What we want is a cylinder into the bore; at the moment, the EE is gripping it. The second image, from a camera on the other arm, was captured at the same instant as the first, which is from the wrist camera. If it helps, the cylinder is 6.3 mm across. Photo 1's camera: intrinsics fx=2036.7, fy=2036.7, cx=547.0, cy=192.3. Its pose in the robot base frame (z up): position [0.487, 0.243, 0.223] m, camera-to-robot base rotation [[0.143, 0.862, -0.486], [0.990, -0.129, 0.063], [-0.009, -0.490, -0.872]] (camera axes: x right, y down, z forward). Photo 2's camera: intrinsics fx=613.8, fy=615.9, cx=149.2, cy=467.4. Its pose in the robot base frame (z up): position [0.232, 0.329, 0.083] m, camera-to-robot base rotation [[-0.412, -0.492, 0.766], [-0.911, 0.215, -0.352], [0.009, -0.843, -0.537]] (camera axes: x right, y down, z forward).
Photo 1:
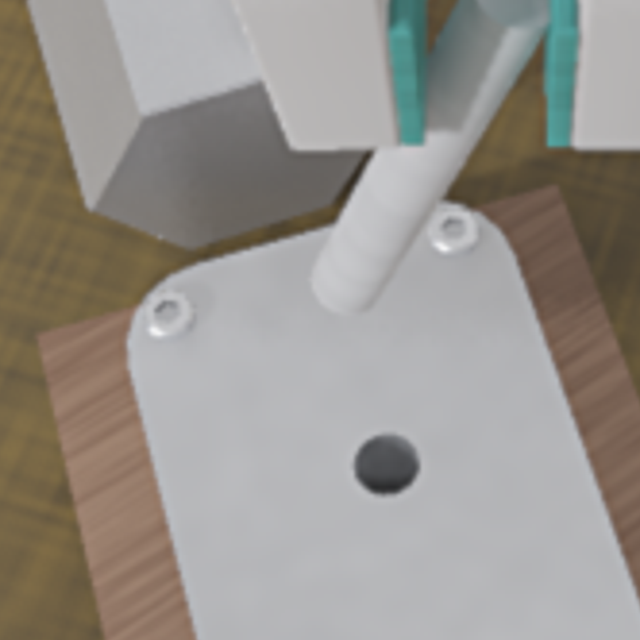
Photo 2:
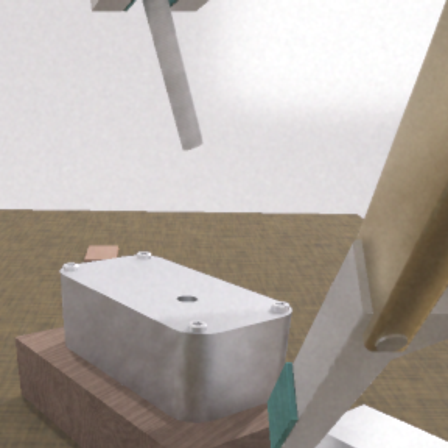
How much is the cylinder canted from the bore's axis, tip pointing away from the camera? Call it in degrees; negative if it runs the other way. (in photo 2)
8

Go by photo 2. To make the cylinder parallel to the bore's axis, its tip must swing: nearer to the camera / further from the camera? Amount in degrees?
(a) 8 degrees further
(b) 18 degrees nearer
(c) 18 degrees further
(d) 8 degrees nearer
d

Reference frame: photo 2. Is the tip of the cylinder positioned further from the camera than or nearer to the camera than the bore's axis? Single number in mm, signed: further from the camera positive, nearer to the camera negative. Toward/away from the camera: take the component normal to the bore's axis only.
0.6

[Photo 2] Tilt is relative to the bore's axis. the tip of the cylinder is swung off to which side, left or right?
right
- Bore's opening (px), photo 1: (386, 464)
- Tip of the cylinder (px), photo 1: (346, 282)
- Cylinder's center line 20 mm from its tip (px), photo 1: (411, 170)
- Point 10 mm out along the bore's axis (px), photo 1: (379, 427)
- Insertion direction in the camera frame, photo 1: [0.01, 0.49, 0.87]
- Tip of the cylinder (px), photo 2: (193, 146)
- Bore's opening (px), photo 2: (187, 299)
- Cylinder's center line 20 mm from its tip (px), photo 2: (172, 66)
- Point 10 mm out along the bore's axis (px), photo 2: (188, 267)
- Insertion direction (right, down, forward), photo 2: [-0.01, 0.84, 0.54]
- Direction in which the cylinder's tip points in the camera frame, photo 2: [0.32, 0.74, 0.60]
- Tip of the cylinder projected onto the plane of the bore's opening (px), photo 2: (186, 298)
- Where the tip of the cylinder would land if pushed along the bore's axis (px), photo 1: (386, 470)
